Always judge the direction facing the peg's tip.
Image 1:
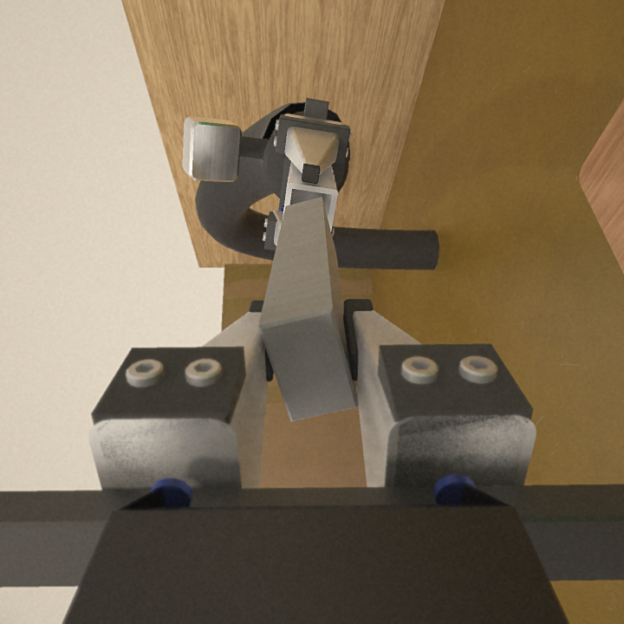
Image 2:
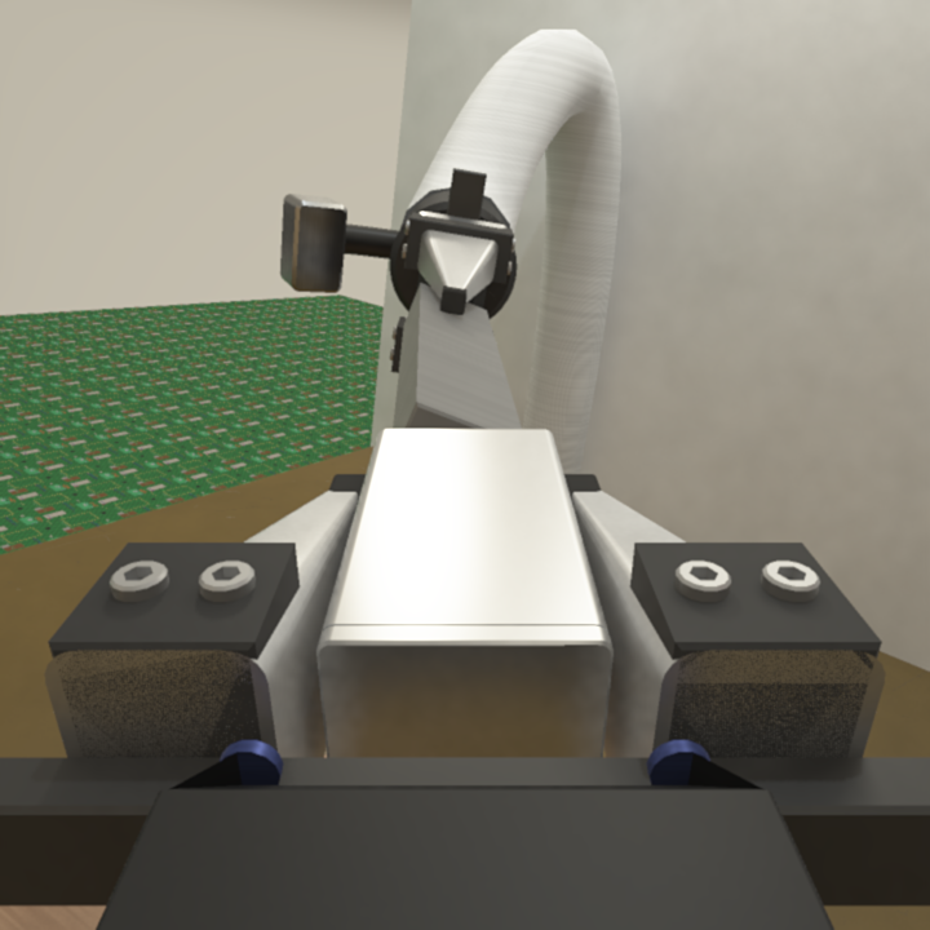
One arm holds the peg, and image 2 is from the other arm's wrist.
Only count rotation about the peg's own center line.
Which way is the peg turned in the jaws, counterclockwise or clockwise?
clockwise
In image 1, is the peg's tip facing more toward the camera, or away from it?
away
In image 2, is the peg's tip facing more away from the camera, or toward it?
toward
